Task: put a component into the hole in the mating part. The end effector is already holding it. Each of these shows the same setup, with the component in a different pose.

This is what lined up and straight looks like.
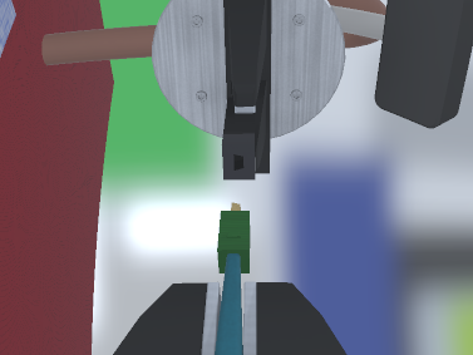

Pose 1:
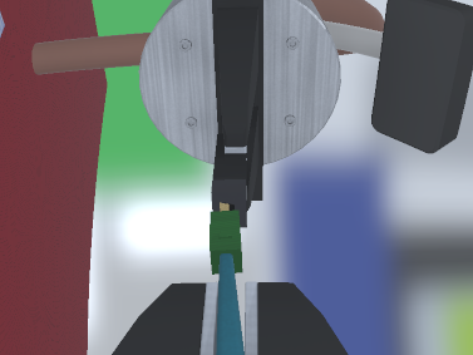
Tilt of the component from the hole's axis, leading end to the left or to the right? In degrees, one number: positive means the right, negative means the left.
-3
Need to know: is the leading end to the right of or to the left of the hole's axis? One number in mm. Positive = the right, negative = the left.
-1.2
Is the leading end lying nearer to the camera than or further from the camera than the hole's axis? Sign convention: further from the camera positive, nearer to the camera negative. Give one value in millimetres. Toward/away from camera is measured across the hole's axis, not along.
-6.0
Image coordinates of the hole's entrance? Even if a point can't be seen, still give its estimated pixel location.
(229, 210)
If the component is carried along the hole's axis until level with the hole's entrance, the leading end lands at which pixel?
(225, 190)

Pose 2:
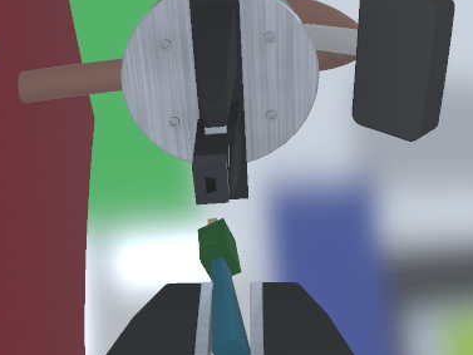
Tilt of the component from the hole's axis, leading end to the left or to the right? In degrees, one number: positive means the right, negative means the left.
-4
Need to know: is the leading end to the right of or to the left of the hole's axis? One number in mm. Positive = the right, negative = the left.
1.4
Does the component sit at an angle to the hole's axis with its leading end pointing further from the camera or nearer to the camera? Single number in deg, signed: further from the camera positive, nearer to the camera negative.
5
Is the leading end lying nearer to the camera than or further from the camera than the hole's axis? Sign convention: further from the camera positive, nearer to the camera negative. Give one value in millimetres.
3.6
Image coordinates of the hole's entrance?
(210, 185)
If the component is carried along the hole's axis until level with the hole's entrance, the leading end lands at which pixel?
(215, 197)

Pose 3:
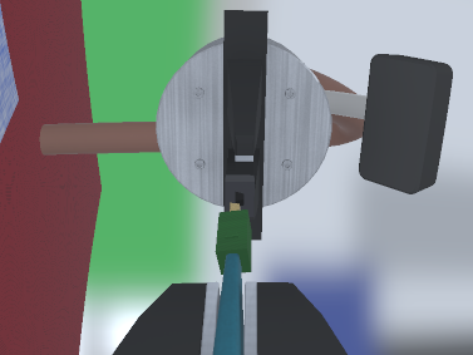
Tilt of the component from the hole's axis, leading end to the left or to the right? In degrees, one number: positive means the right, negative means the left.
1
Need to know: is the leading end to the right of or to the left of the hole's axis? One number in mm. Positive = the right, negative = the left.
-0.8
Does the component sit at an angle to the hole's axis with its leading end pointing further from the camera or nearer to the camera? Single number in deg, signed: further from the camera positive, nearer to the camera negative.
-13
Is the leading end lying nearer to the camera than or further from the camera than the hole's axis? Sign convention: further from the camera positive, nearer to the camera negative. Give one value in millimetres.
-9.7
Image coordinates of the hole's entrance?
(239, 199)
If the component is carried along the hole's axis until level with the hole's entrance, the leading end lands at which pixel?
(237, 168)

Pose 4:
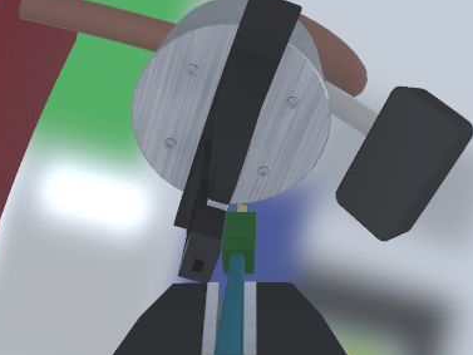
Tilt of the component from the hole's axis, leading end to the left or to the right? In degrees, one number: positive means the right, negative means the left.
0
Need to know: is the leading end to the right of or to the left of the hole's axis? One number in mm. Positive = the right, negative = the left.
8.9
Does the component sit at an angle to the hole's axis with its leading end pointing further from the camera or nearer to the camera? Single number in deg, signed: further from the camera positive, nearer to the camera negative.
0
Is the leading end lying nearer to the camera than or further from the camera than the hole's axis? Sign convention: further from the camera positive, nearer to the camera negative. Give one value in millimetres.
-19.9
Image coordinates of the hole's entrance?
(198, 265)
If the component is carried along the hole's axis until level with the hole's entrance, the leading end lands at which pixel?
(243, 208)

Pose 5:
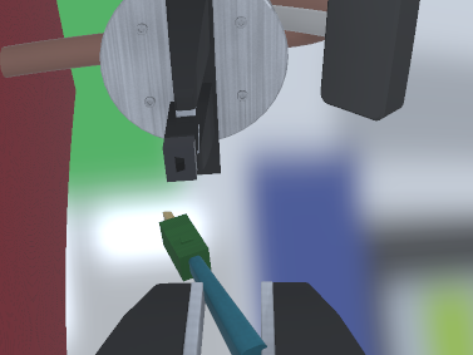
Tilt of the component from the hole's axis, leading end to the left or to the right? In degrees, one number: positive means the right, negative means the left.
-21
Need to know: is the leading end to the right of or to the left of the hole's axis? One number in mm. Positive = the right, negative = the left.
-1.9
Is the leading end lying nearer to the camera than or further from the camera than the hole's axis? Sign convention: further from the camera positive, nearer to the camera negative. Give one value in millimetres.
-2.0
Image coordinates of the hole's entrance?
(180, 164)
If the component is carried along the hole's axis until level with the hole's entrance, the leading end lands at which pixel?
(173, 157)
